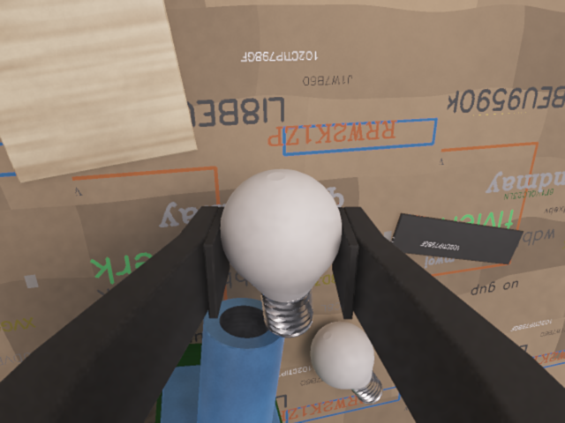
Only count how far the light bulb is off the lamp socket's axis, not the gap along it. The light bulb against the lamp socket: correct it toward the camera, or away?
away
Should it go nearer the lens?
No
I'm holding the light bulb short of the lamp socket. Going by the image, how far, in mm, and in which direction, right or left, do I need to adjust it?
15 mm, left
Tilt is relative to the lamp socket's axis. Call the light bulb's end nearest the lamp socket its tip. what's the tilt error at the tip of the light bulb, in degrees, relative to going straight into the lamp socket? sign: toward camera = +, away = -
-13°
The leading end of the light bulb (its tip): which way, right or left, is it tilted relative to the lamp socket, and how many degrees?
Right, 10°
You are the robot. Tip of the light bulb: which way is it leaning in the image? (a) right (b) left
a
